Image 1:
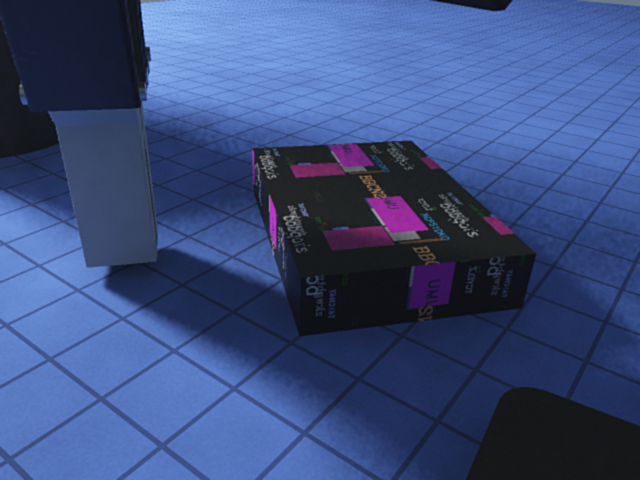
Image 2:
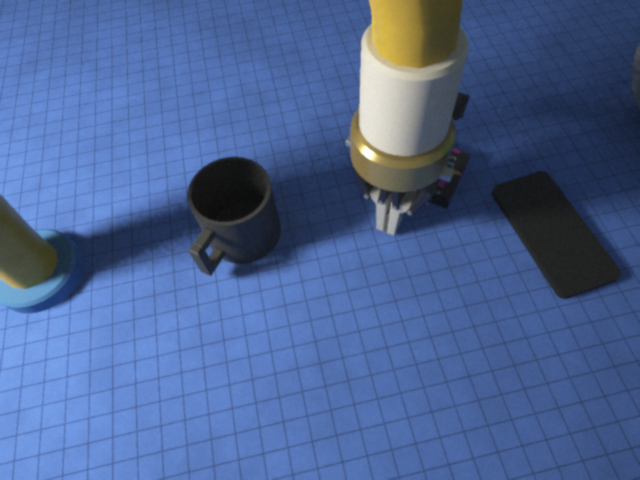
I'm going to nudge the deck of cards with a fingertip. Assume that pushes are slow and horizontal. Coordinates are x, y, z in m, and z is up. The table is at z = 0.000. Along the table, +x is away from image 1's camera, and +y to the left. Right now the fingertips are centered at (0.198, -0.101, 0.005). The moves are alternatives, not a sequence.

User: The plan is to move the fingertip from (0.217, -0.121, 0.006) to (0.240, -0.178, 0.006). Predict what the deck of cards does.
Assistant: It slides, and turns clockwise by about 35° (seen from above).

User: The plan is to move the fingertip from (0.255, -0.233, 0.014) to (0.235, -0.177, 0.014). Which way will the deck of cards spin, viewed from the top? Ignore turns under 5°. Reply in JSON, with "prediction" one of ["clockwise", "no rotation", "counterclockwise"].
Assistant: {"prediction": "counterclockwise"}

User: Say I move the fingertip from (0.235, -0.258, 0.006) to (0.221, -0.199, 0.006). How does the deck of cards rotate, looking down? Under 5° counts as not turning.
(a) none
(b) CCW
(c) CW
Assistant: a

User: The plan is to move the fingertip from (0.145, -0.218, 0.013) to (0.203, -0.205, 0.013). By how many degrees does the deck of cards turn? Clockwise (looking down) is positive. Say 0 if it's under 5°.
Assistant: -12

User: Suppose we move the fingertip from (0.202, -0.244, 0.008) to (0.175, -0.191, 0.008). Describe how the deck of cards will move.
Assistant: It slides, and turns clockwise by about 35° (seen from above).

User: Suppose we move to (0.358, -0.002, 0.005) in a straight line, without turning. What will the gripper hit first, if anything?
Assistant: The mug

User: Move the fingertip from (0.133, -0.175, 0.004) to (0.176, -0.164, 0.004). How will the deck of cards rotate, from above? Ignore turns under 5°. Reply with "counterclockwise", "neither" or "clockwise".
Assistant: clockwise

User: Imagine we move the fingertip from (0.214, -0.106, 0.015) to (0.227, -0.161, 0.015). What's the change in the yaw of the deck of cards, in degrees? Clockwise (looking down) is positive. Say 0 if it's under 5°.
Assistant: 9

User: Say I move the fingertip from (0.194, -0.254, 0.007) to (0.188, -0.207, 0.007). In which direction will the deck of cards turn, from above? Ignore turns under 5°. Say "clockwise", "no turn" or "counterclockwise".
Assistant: clockwise

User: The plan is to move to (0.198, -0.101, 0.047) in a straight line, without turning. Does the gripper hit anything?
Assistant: No

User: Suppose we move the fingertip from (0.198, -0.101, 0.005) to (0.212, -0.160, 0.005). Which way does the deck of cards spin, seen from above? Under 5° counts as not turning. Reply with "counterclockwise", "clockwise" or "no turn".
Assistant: no turn

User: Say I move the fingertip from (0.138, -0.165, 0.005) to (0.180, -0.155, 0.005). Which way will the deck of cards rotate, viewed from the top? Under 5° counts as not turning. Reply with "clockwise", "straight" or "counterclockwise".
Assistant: clockwise

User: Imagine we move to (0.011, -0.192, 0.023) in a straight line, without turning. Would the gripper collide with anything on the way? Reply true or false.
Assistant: false

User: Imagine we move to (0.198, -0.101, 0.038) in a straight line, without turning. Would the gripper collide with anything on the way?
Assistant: No

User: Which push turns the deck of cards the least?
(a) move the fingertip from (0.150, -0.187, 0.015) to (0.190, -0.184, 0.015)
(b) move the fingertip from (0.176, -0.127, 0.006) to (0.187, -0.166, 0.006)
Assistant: (a)

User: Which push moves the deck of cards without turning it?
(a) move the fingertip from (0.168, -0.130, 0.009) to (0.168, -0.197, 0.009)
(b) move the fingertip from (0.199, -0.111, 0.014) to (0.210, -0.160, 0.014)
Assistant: (b)
